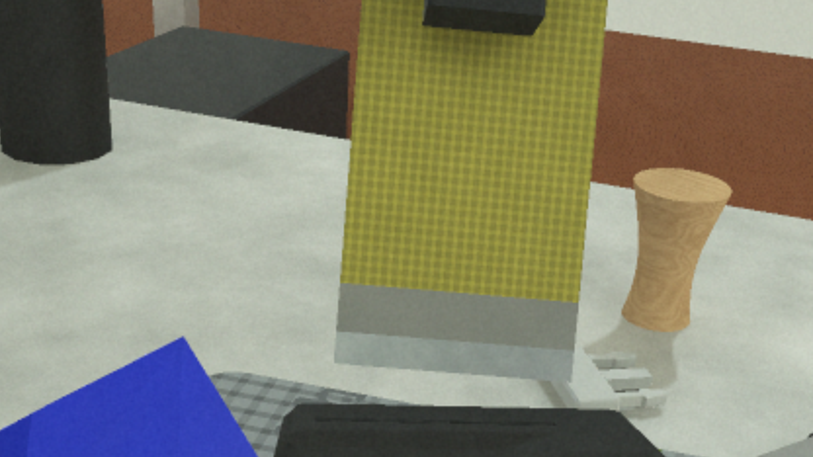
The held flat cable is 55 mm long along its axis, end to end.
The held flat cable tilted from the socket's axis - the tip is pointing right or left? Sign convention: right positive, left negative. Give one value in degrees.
-2.6
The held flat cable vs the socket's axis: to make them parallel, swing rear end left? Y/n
Yes
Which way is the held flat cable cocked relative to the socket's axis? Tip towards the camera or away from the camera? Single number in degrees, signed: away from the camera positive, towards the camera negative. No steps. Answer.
-8.6
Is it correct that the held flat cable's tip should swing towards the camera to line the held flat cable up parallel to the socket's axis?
No
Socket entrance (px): x=434, y=421
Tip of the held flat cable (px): x=452, y=372
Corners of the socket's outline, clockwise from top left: x=315, y=417, x=551, y=422, x=553, y=424, x=315, y=420
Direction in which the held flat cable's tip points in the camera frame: [-0.08, 0.99, 0.09]
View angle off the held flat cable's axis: 88.0 degrees
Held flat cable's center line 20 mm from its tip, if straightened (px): x=459, y=210
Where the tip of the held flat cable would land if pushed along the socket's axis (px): x=450, y=425
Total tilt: 9.0 degrees
